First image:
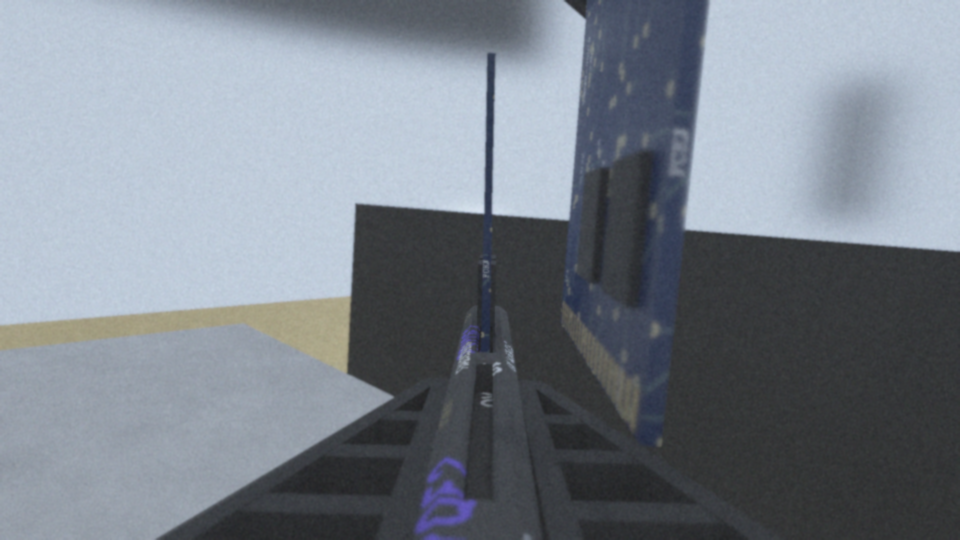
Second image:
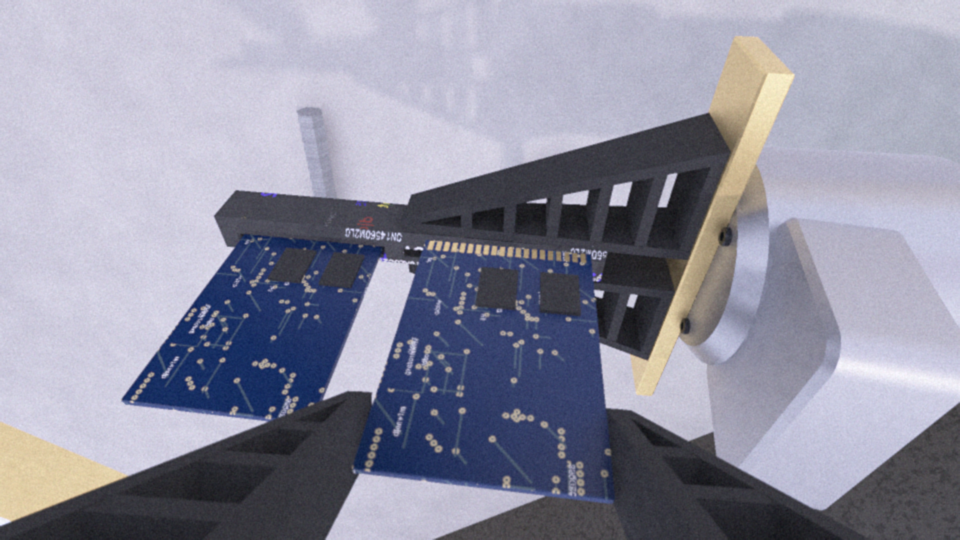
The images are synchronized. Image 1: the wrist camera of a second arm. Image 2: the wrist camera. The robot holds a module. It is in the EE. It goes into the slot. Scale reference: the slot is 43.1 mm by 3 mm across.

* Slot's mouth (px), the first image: (482, 407)
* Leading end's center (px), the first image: (592, 363)
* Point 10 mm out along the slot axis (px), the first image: (483, 336)
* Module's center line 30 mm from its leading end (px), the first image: (616, 102)
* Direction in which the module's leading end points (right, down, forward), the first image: [-0.06, 0.99, 0.12]
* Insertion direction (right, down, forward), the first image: [-0.02, 0.99, 0.11]
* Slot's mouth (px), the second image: (477, 260)
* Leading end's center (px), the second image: (507, 248)
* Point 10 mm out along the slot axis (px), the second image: (473, 284)
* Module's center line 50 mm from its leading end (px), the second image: (487, 421)
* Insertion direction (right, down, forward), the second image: [0.11, -0.67, 0.73]
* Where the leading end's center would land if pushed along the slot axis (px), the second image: (509, 227)
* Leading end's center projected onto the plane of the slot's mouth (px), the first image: (589, 437)
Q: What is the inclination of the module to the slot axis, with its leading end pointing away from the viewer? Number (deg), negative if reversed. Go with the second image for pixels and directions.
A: 2
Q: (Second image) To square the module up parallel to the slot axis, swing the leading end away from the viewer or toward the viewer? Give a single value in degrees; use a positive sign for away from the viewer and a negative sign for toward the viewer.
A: -2
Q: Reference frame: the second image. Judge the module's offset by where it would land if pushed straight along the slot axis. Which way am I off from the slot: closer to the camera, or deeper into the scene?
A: Closer to the camera.
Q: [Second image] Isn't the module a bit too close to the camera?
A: Yes
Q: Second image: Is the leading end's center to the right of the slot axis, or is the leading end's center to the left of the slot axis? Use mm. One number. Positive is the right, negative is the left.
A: 7.5
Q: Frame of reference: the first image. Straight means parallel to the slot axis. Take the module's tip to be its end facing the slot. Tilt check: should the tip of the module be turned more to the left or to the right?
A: right
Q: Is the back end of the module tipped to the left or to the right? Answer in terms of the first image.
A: right
